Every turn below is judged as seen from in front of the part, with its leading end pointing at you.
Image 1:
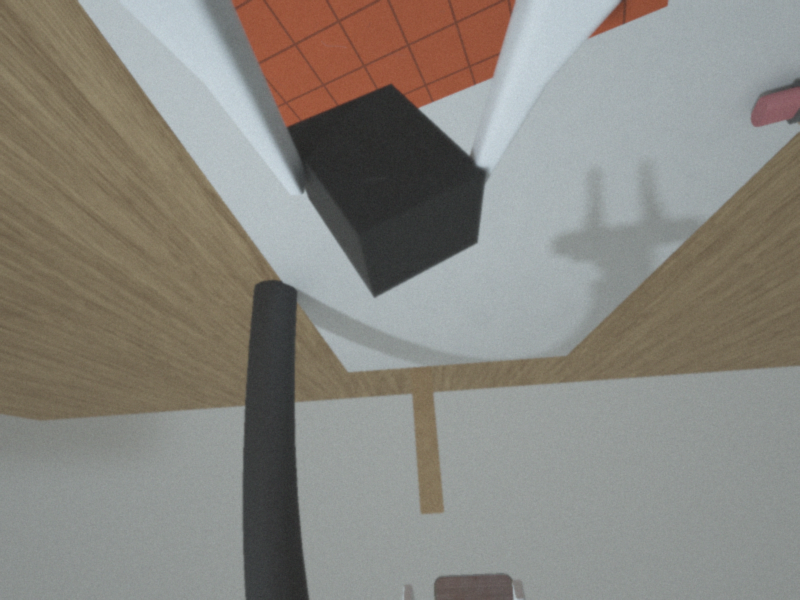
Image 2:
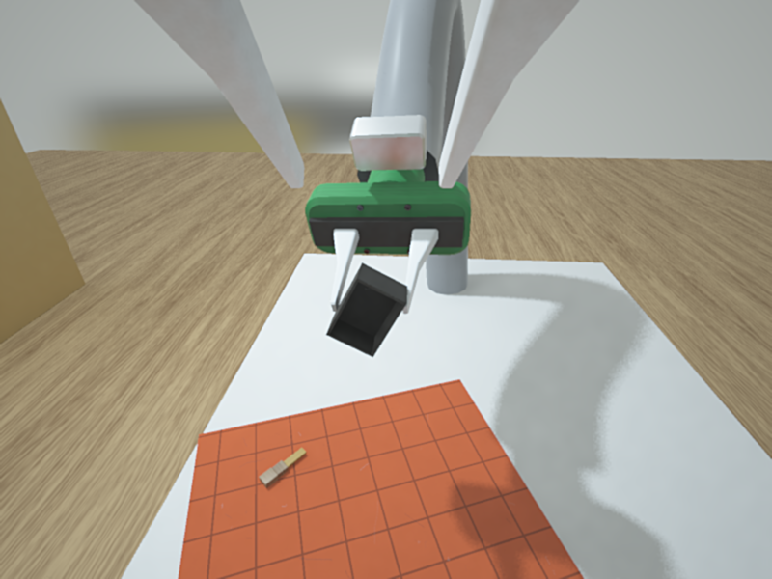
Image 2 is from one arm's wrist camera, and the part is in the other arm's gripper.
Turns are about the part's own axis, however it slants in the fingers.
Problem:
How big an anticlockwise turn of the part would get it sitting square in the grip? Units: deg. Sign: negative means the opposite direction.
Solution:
30
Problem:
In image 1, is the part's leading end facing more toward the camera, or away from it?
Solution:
away
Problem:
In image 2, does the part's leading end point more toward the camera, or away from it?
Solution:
toward
